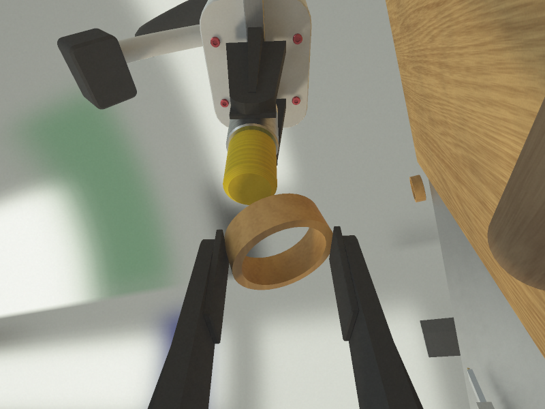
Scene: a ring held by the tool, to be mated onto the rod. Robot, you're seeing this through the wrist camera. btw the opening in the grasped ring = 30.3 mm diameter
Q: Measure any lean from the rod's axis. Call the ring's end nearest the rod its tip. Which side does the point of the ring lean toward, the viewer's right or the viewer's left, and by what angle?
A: The viewer's left, 18°
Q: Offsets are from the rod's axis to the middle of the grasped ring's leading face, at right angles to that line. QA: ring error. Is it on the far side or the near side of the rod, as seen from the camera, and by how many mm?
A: Far side, 15 mm
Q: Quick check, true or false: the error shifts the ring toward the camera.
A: False
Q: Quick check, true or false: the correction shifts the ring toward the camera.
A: True
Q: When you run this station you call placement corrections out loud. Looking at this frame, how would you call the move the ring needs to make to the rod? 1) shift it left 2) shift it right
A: 1
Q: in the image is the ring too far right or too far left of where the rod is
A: too far right
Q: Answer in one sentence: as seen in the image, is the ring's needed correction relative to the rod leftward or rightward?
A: Its needed correction is leftward.
